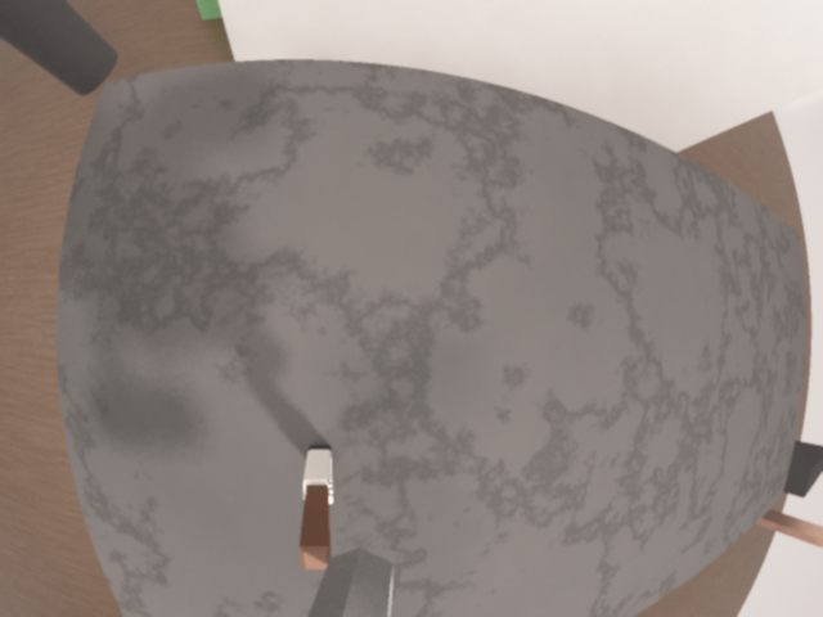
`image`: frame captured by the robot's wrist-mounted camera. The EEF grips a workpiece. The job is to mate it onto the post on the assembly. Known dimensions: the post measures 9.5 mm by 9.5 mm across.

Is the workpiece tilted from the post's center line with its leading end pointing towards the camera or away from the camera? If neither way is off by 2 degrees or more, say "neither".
neither
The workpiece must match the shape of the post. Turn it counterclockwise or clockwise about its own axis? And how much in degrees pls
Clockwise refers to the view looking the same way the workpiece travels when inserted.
0 degrees
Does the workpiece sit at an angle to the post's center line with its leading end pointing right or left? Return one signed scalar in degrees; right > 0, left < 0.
13
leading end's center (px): (361, 573)
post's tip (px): (315, 560)
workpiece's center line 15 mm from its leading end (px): (354, 607)
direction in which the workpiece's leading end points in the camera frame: [0.00, 0.03, 1.00]
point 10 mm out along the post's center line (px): (315, 580)
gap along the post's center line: 8.6 mm
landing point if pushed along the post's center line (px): (358, 556)
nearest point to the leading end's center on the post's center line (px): (315, 577)
